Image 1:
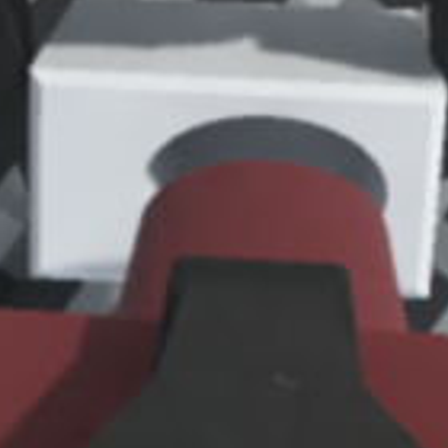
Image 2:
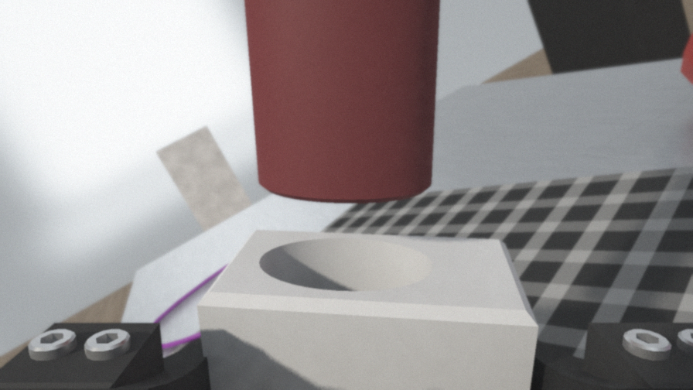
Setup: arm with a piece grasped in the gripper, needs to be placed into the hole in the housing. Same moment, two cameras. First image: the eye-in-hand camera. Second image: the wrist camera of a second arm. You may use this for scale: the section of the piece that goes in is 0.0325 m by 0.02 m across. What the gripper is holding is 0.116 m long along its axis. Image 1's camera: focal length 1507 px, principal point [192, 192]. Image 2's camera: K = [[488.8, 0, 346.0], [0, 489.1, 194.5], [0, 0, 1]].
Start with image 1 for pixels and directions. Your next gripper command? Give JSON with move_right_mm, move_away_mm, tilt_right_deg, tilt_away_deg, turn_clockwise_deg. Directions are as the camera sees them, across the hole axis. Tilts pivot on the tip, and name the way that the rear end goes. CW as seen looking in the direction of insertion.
{"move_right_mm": 0.0, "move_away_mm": 0.0, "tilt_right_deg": 0, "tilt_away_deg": 0, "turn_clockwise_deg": 0}
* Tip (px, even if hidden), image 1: [263, 229]
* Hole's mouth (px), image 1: [264, 191]
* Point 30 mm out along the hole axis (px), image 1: [262, 270]
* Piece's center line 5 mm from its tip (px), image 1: [262, 243]
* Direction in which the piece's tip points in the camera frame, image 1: [0.06, -0.32, 0.94]
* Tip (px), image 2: [343, 187]
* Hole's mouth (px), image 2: [345, 261]
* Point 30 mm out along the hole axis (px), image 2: [342, 111]
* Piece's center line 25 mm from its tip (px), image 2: [341, 48]
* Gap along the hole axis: 15.7 mm
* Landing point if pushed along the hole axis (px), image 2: [345, 261]
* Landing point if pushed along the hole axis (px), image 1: [264, 191]
